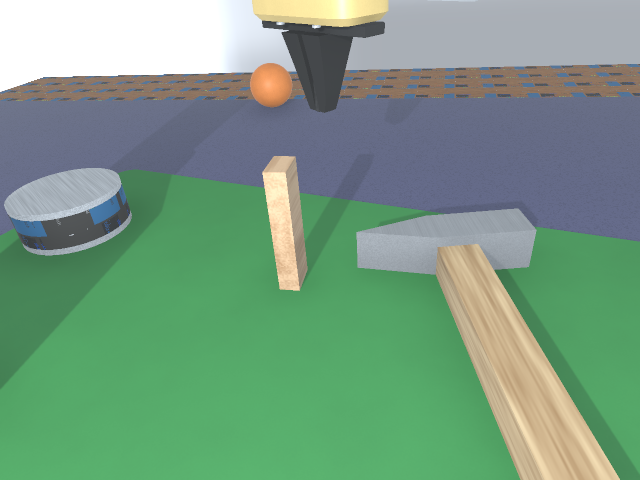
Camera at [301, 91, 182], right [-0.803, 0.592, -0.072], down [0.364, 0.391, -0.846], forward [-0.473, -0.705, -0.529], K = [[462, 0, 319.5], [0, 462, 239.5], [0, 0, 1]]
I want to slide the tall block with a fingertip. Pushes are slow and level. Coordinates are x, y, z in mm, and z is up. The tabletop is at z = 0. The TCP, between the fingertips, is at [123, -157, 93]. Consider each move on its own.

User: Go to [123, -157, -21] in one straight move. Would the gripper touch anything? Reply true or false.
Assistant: true

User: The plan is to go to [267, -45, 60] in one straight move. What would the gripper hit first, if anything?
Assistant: The tall block

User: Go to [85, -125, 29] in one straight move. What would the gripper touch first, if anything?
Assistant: Nothing

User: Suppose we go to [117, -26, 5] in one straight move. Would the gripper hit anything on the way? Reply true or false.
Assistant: true
